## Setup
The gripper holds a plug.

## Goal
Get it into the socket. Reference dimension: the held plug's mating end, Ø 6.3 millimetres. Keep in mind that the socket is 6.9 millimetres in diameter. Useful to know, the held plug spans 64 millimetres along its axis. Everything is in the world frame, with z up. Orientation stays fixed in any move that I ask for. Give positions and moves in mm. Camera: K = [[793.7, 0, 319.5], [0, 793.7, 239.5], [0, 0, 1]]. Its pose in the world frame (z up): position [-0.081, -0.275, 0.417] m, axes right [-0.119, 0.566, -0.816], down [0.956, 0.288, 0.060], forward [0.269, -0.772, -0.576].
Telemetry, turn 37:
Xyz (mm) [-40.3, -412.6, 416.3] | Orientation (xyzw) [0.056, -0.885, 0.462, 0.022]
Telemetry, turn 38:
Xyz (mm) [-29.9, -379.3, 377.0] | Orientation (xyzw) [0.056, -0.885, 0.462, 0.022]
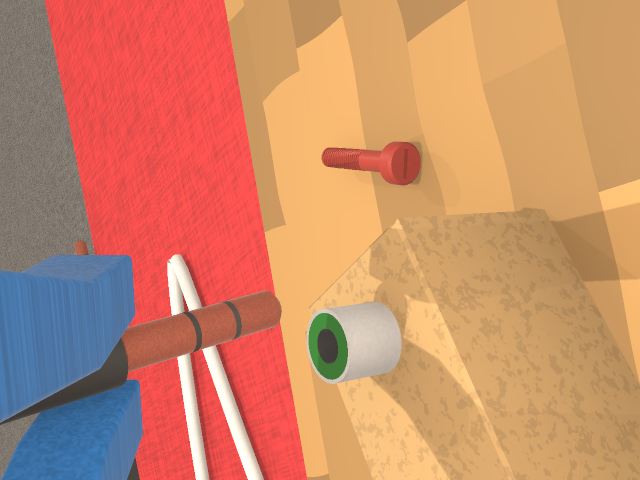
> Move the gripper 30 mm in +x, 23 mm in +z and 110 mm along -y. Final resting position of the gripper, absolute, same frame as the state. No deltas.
[0.1, -489.3, 400.0]
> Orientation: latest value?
[0.056, -0.885, 0.462, 0.022]
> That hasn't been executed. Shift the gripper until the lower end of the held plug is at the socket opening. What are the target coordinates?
[-17.5, -385.6, 359.4]
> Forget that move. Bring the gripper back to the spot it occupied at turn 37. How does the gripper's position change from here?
[-10.4, -33.3, 39.3]
